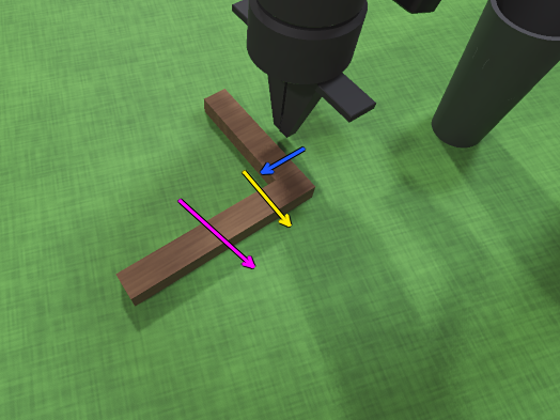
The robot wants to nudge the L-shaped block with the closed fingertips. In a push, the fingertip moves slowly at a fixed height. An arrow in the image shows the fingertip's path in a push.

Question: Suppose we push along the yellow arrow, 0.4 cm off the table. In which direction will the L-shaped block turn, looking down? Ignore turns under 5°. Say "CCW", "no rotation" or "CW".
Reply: CW
